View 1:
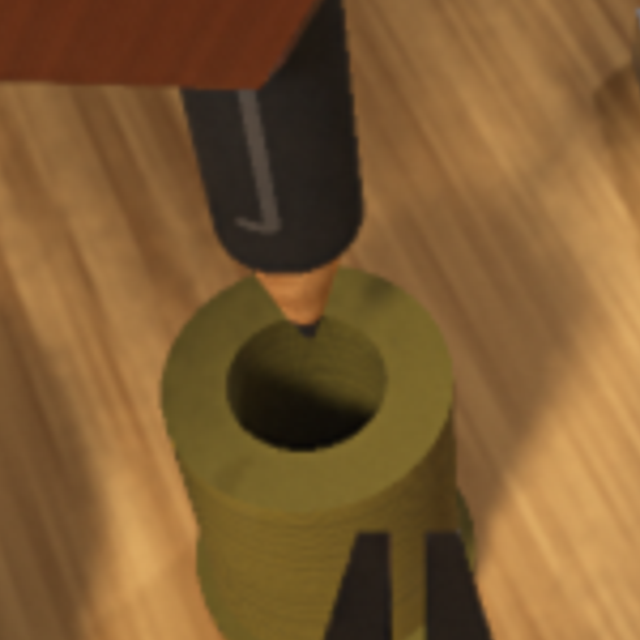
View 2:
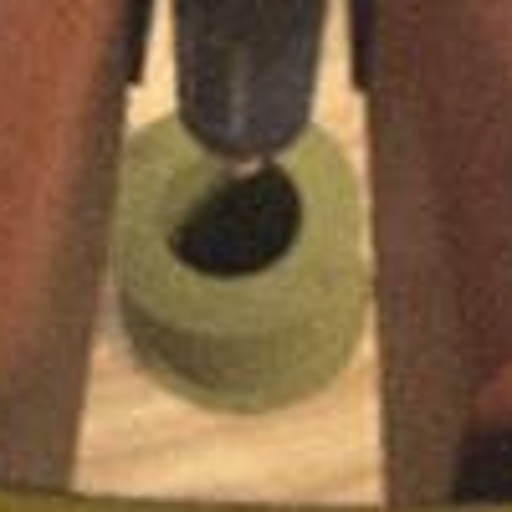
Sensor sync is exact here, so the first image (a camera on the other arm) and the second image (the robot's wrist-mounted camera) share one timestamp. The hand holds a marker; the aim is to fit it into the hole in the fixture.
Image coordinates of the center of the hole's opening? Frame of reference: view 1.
(306, 382)
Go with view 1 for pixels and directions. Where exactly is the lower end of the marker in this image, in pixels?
(309, 333)
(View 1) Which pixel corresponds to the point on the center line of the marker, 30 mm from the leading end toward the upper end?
(273, 129)
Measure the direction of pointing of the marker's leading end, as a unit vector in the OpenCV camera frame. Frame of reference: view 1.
[0.04, 0.43, 0.90]
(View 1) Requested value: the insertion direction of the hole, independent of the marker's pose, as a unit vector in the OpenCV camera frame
[0.04, 0.48, 0.88]
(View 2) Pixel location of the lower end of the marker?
(241, 171)
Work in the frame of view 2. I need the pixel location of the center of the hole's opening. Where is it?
(230, 212)
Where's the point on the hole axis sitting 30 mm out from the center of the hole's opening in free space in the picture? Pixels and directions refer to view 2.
(213, 112)
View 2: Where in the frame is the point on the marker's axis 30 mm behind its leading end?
(247, 52)
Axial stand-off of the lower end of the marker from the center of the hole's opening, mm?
11 mm
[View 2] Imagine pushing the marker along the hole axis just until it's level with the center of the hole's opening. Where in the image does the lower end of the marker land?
(245, 202)
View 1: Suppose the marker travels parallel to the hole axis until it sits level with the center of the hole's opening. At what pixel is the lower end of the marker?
(319, 395)
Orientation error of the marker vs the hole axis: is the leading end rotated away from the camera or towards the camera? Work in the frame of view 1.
away
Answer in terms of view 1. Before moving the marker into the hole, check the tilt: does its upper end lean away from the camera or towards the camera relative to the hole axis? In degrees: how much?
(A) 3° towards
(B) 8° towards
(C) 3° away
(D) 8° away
A
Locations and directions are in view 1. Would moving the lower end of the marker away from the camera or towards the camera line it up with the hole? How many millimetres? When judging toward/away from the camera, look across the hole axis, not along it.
away, 2 mm
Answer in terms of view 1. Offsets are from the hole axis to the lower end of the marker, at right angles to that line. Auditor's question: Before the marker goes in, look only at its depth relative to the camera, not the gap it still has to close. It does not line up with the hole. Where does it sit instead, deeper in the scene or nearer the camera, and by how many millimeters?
Nearer the camera, 2 mm
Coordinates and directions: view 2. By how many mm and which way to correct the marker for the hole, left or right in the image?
2 mm left
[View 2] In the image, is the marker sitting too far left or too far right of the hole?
Right
